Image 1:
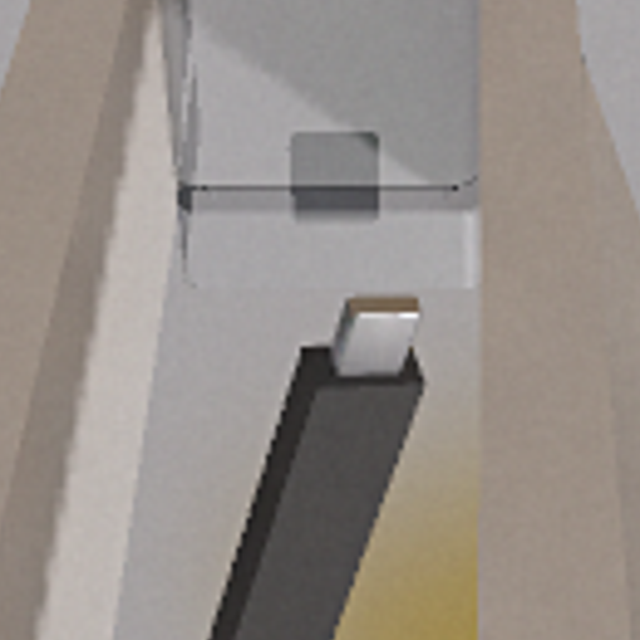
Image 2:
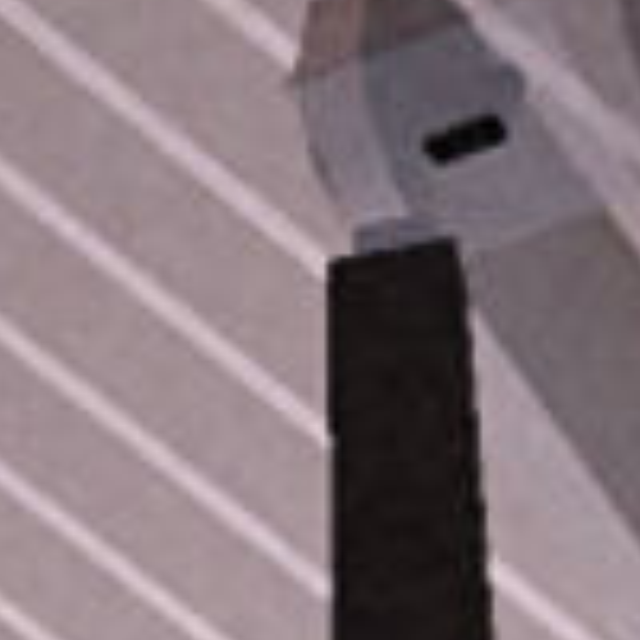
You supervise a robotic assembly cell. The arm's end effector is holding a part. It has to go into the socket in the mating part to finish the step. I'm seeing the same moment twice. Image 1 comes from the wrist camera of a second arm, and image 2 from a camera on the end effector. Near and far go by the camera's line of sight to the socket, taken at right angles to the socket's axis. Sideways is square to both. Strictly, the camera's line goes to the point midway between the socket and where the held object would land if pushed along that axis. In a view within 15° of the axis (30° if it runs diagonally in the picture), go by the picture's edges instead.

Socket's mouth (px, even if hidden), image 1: (336,211)
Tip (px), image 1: (384,305)
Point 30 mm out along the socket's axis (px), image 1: (352,568)
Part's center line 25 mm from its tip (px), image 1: (288,586)
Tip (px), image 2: (395,231)
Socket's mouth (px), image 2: (464,140)
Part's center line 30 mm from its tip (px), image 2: (409,540)
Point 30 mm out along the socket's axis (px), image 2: (338,484)
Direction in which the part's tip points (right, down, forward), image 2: [-0.08, -0.63, 0.78]
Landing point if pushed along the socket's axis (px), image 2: (424,155)
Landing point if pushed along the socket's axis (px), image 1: (382,211)
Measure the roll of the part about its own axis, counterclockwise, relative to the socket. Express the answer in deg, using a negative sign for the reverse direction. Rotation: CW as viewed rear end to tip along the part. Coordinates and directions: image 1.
-17.8
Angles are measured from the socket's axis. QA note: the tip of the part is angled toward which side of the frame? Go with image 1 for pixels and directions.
Right
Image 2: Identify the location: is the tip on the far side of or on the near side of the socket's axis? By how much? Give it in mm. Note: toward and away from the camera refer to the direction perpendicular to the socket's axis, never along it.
Far side, 1.8 mm
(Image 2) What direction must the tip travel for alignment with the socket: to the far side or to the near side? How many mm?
Near side, 1.8 mm
